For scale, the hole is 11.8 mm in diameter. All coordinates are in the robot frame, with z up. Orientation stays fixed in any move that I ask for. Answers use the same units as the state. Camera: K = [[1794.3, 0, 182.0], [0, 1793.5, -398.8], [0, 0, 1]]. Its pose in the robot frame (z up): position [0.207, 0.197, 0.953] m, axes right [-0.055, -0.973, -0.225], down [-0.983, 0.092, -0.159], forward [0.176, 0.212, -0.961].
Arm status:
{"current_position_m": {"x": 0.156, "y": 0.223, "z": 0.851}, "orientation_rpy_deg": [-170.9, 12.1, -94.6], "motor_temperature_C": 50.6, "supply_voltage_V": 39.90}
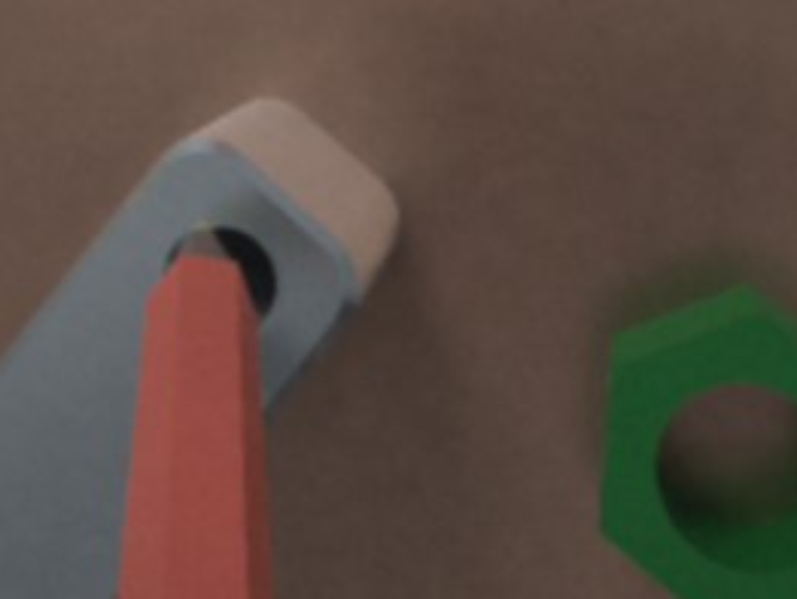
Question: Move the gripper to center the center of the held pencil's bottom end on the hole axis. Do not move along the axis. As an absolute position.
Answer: {"x": 0.149, "y": 0.222, "z": 0.851}
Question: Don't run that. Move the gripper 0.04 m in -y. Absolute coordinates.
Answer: {"x": 0.156, "y": 0.183, "z": 0.851}
